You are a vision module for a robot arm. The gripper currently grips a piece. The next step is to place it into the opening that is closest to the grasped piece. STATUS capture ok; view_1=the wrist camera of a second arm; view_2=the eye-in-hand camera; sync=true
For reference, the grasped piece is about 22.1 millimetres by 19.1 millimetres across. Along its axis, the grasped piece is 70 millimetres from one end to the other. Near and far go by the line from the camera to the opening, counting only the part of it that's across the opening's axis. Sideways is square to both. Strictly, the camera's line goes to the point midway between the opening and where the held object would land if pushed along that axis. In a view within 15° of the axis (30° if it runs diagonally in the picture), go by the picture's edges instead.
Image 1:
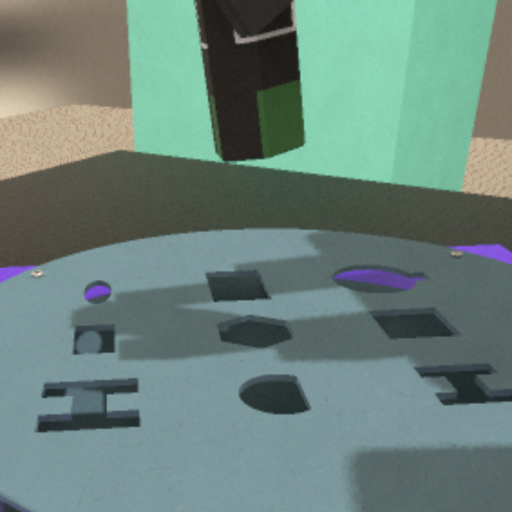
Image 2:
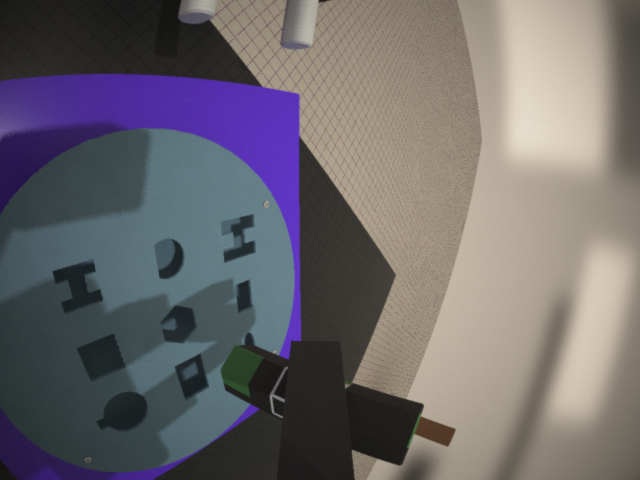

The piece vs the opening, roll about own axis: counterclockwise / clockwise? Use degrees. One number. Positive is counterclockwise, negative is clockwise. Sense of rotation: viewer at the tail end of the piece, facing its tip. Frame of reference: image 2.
2
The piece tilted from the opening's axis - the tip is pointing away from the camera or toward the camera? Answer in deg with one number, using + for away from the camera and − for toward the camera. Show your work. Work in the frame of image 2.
If it were straight, the piece would be seen about 50° from end-on
It's seen about 56° from end-on
Its tail end leans 56 - 50 = 6° away from the camera, so its tip points toward the camera
=> -6
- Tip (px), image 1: [259, 150]
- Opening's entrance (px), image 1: [255, 330]
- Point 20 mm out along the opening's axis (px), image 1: [258, 257]
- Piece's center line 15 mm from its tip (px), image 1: [251, 80]
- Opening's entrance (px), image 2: [179, 325]
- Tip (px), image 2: [237, 366]
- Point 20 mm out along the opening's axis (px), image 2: [200, 342]
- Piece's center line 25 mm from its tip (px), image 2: [290, 391]
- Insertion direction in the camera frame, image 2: [-0.80, -0.18, 0.57]
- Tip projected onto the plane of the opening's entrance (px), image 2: [180, 324]
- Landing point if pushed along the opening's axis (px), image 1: [252, 331]
